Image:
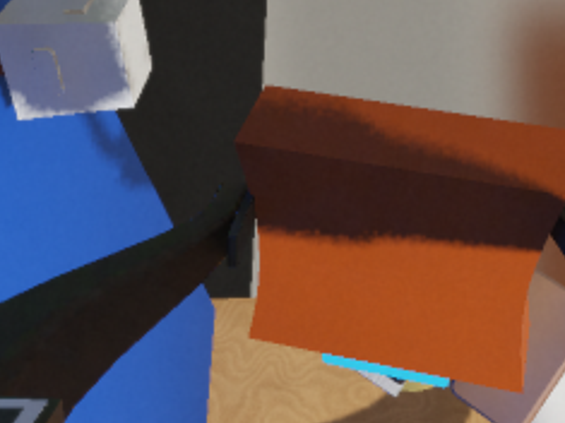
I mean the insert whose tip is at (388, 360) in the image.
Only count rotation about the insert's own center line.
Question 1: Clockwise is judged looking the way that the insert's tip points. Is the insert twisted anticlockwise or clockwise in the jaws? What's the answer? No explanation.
Clockwise

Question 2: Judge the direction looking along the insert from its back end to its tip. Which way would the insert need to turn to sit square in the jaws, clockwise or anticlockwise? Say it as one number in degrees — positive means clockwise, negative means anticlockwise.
-12

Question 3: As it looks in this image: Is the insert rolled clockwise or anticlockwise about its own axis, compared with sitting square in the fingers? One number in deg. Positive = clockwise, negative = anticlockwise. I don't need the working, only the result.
12

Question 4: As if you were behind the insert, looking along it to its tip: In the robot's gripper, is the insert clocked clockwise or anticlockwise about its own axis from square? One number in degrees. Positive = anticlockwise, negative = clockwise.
-12
